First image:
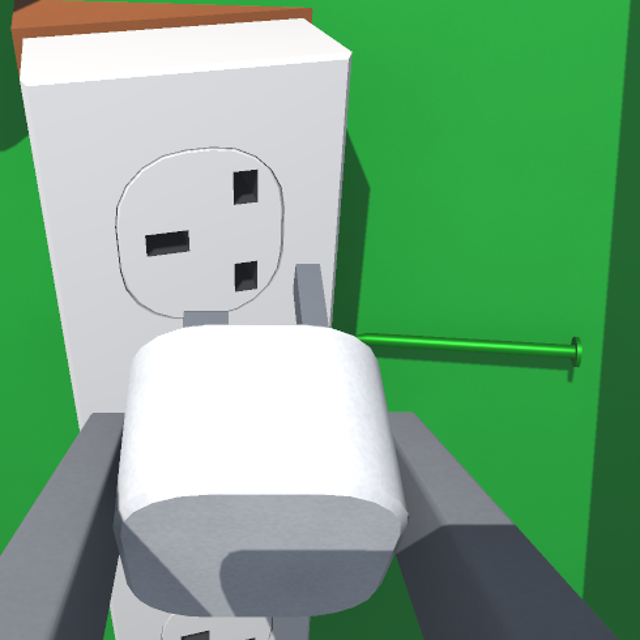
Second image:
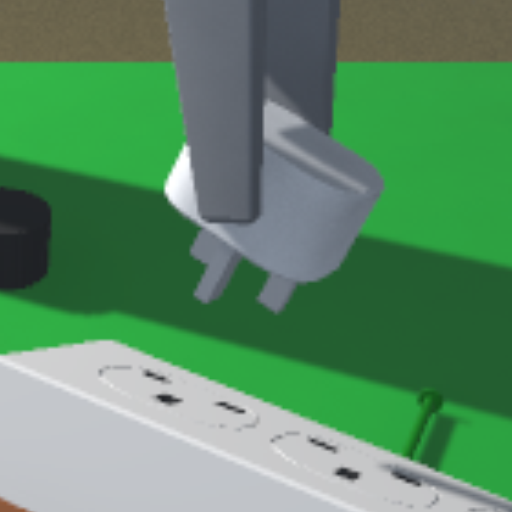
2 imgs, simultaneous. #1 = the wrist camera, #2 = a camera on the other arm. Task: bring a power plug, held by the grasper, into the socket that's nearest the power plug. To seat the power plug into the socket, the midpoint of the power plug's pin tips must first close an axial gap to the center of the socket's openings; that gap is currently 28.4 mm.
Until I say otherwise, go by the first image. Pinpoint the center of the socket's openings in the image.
(202, 239)
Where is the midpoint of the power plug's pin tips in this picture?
(247, 316)
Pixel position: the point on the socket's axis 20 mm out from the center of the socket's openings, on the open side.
(223, 290)
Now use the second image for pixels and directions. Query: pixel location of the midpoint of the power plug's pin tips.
(219, 290)
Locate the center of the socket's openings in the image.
(179, 396)
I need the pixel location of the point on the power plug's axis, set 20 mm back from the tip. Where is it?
(254, 224)
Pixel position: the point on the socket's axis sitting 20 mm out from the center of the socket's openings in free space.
(202, 321)
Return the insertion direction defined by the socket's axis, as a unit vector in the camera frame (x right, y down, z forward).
[-0.30, 0.95, 0.12]
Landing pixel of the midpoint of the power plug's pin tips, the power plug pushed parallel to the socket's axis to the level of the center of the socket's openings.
(185, 395)
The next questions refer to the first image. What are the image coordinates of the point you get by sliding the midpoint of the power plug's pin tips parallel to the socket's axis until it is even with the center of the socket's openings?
(215, 240)
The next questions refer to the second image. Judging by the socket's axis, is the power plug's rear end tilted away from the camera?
no
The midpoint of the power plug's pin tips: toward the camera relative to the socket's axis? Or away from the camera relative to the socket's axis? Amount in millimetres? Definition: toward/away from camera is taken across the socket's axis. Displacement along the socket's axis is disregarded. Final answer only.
2.3 mm away
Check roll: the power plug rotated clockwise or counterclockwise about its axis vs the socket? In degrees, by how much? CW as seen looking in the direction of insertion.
0.2 degrees counterclockwise
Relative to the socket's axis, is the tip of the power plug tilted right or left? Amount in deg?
9.4 degrees left
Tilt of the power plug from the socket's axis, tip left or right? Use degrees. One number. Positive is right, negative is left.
-9.4
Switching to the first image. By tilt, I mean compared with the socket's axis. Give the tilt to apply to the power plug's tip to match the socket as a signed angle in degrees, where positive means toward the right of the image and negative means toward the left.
-16.1°
